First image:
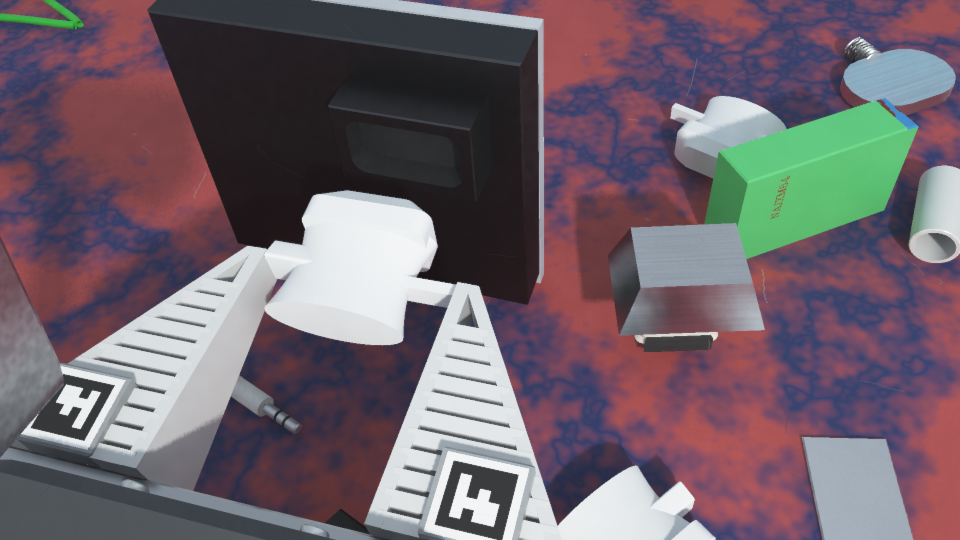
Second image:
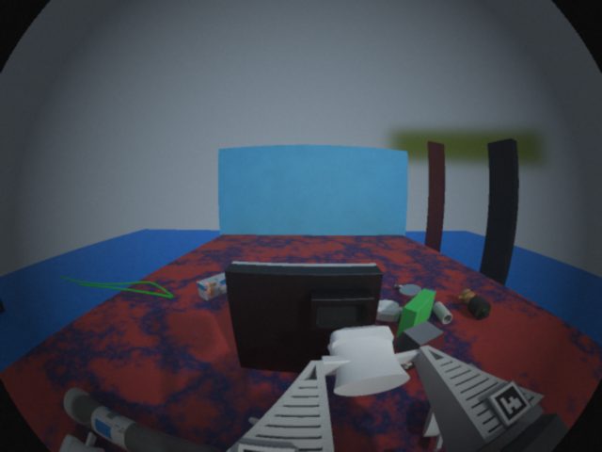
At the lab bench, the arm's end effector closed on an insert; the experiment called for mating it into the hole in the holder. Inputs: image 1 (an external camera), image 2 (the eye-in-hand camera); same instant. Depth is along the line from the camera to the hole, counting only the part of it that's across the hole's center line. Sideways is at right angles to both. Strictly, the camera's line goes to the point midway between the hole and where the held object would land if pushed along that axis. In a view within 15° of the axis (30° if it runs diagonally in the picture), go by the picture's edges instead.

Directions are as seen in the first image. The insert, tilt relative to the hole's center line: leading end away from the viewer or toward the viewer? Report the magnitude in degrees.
Toward, 4.6°
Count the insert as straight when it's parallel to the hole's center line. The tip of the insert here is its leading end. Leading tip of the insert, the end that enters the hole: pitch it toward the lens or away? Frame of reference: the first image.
Away
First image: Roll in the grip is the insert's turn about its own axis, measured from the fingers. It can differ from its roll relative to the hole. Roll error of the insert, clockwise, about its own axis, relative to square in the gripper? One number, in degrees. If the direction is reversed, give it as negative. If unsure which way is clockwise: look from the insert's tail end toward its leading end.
0.0
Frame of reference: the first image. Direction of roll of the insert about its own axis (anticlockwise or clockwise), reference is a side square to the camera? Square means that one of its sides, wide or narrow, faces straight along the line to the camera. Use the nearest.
Anticlockwise
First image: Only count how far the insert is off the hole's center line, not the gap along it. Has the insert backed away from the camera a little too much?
No
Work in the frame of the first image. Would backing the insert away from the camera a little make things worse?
No
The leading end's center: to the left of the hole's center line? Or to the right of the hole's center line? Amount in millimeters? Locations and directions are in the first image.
Right, 1.6 mm
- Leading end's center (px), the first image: (381, 208)
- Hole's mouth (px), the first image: (403, 155)
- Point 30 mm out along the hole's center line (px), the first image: (358, 235)
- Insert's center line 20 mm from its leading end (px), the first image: (352, 276)
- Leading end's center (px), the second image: (357, 333)
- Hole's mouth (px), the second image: (342, 316)
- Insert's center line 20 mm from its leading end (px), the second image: (366, 363)
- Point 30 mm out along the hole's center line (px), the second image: (349, 348)
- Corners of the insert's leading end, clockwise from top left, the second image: (341, 328), (376, 325), (373, 338), (339, 341)
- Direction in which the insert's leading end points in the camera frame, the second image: [0.00, -0.27, 0.96]
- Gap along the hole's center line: 24.6 mm
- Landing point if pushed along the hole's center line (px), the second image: (350, 309)
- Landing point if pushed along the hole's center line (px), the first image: (417, 142)
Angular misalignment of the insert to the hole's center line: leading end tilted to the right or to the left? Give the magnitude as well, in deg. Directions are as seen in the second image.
Left, 0.3°
